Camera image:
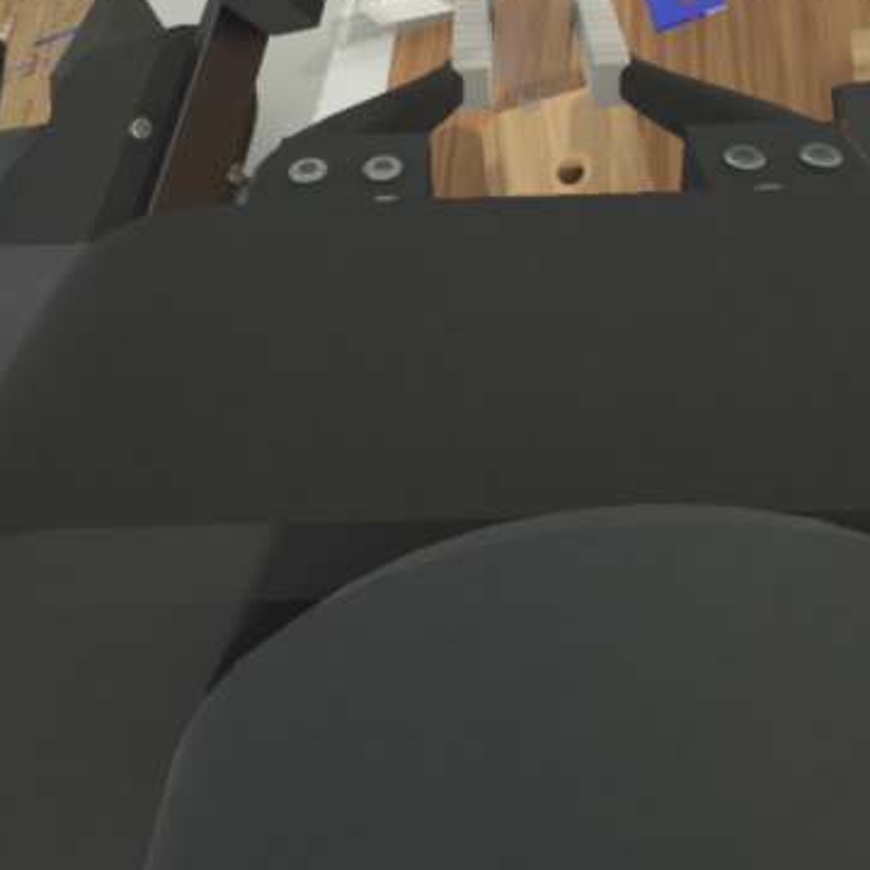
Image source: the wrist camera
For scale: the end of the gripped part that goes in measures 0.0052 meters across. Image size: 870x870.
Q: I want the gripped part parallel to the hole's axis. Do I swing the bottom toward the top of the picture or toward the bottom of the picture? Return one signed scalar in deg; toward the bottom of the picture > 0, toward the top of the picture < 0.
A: -2
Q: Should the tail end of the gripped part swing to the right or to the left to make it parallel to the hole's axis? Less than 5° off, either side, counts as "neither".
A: left
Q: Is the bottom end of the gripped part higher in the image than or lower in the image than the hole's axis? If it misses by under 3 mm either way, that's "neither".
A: higher
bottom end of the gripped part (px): (529, 104)
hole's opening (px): (570, 171)
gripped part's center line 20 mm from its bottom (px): (531, 47)
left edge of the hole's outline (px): (556, 174)
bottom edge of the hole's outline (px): (571, 185)
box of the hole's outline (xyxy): [556, 158, 583, 185]
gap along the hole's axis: 0.0244 m
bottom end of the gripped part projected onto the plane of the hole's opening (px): (566, 154)
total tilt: 21°
